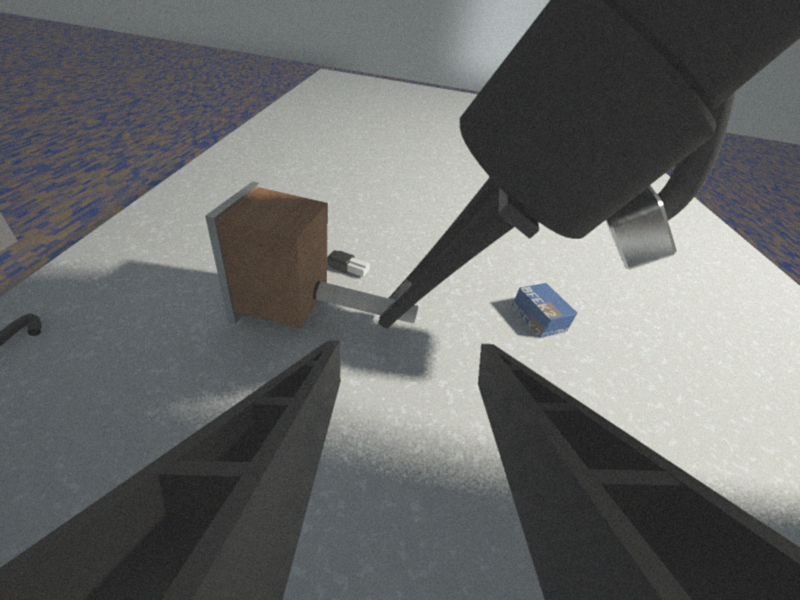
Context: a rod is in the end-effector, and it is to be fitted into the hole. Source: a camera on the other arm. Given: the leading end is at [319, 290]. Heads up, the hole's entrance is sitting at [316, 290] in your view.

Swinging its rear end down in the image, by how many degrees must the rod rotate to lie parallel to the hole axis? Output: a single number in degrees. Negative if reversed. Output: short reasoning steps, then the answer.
Leading end at [319, 290]
50 mm back along its center line: [390, 308]
If it were straight, that would be at [390, 308]
The difference has a component of 0.2 px down in the image
At about 1.48 px/mm, that's 0.2 / 1.48 = 0.1 mm
Its rear end leans asin(0.1 / 50) = 0° that way
=> 0
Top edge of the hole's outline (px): [319, 280]
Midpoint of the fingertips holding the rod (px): [386, 314]
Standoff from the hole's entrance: 2.2 mm
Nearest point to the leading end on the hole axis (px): [319, 290]
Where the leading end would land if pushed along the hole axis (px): [316, 289]
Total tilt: 3°
